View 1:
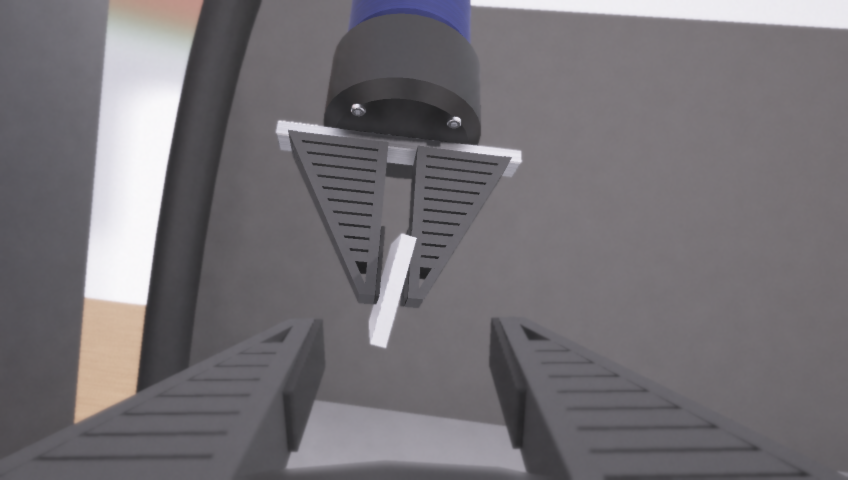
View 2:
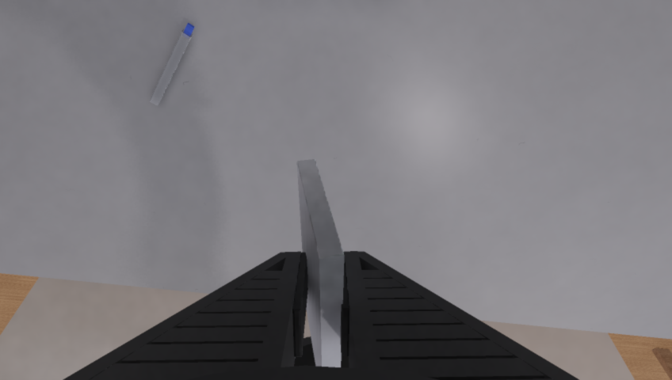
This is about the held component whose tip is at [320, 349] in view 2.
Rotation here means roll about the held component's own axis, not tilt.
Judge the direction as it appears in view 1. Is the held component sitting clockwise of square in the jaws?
yes
